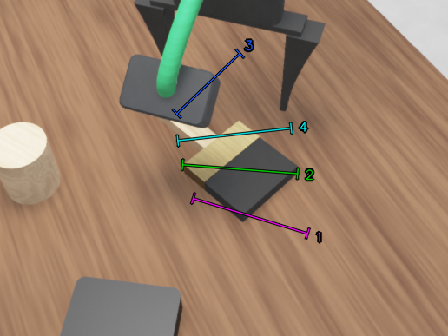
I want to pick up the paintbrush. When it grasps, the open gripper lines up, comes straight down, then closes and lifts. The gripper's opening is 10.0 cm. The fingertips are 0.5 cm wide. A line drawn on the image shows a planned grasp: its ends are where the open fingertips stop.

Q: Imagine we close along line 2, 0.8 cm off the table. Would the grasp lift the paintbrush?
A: Yes.
